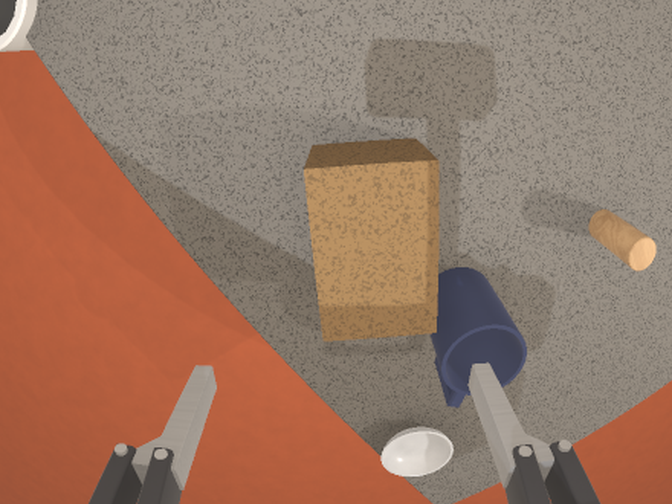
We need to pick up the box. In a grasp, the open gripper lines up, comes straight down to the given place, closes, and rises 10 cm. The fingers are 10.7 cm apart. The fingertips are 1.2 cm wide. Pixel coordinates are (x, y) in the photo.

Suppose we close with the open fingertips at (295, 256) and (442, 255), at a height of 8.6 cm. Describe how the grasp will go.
It's held firmly, and lifts cleanly.
